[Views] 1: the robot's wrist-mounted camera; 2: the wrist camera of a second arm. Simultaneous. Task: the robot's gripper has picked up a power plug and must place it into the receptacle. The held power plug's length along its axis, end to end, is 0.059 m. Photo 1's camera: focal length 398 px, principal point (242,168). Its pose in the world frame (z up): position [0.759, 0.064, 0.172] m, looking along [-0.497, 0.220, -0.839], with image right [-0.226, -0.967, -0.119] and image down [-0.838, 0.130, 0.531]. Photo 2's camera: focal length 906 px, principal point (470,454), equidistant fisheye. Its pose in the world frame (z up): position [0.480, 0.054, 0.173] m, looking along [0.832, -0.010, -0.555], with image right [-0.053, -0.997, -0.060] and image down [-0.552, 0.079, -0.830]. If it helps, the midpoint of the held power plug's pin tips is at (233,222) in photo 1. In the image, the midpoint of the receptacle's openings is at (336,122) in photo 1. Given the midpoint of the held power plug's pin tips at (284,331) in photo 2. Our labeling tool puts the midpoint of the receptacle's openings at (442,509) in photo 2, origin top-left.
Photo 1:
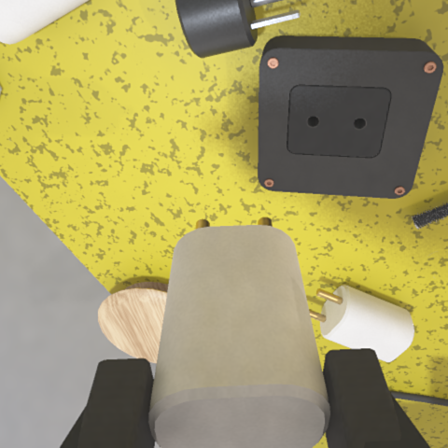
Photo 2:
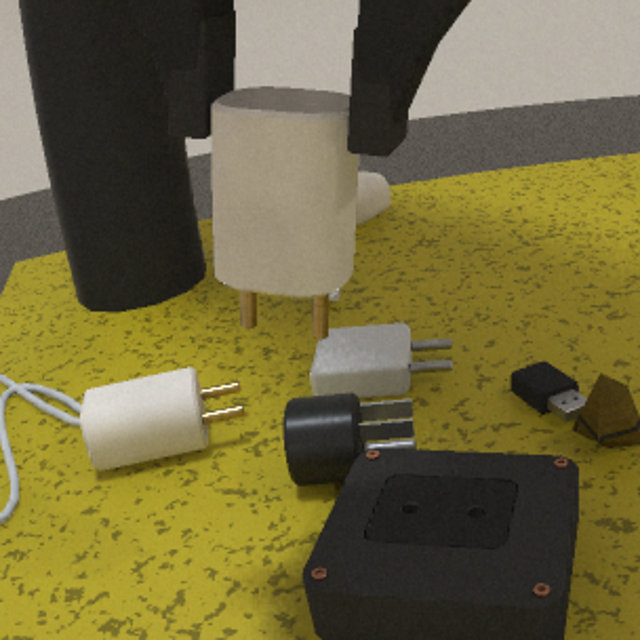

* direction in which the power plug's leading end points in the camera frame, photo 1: [-0.04, -0.53, 0.85]
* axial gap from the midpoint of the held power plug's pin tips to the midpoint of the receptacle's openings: 59.0 mm
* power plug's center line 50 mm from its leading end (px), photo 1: (238,382)
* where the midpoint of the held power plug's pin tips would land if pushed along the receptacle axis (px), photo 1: (252,134)
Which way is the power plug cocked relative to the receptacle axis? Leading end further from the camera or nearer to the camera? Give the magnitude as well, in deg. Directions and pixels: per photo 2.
further, 3°
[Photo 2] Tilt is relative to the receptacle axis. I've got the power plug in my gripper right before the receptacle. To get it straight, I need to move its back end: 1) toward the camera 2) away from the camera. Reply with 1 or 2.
2
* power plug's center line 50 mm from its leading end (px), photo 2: (285,138)
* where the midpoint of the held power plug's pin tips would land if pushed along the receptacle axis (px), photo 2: (318,517)
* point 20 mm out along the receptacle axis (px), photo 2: (437,450)
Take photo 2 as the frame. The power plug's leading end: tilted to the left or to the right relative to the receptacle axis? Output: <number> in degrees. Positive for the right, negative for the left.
-9
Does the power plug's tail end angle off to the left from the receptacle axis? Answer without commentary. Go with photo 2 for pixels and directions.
no
